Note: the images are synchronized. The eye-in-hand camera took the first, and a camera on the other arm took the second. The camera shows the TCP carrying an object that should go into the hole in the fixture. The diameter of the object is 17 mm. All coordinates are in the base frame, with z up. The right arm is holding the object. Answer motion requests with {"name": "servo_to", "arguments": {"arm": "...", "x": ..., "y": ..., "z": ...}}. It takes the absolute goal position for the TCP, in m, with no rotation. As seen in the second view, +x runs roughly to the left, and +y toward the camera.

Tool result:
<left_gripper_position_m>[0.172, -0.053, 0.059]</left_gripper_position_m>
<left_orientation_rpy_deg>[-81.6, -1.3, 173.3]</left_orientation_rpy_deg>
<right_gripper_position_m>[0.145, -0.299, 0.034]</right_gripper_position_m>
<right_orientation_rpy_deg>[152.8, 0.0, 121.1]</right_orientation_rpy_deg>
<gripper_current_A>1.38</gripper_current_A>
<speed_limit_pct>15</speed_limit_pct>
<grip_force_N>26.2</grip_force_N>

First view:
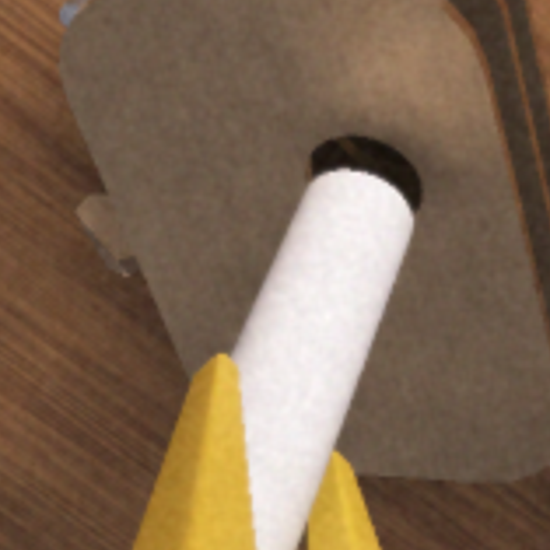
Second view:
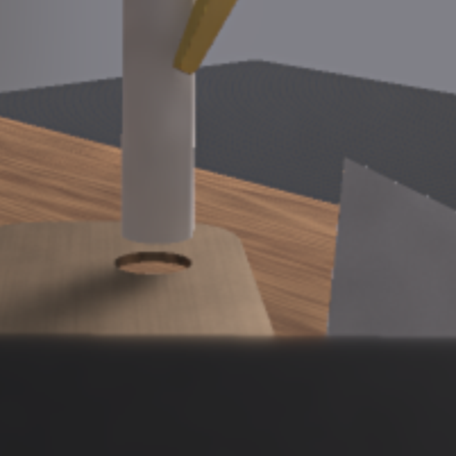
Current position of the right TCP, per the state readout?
[0.145, -0.299, 0.034]
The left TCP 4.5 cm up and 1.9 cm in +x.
{"name": "servo_to", "arguments": {"arm": "left", "x": 0.191, "y": -0.053, "z": 0.104}}
